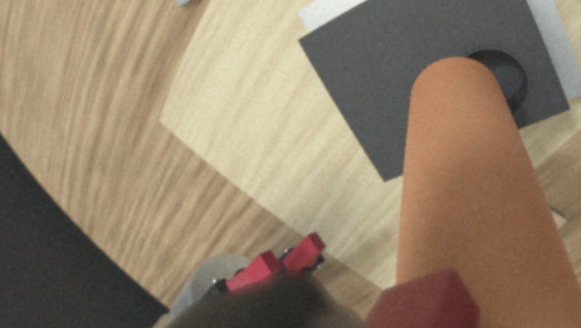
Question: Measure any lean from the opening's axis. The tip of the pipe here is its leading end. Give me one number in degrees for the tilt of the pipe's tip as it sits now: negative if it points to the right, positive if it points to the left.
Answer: +7°
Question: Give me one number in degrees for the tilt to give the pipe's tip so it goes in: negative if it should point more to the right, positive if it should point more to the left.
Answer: -7°
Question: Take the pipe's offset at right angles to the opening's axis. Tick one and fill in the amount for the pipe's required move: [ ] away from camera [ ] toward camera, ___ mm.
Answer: Away from camera, 4.4 mm
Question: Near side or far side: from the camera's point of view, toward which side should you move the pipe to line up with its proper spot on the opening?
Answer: Far side
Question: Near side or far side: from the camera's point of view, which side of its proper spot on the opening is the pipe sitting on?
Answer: Near side
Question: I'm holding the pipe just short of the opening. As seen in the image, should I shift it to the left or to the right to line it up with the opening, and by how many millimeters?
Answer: To the right, 12.4 mm
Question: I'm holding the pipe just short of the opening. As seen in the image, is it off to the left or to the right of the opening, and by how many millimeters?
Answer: To the left, 12.4 mm
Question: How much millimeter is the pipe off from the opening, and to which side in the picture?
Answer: 12.4 mm to the left
